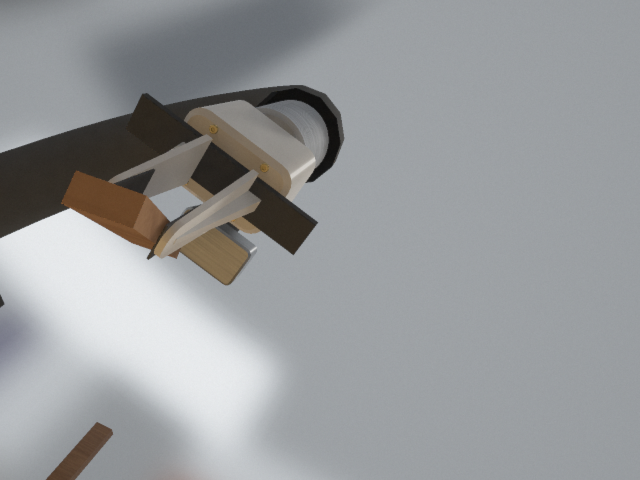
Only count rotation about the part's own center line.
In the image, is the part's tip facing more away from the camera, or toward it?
Toward
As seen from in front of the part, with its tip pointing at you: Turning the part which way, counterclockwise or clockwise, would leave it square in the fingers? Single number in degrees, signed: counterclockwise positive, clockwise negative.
-18
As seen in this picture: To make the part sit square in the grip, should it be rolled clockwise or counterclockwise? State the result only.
Clockwise
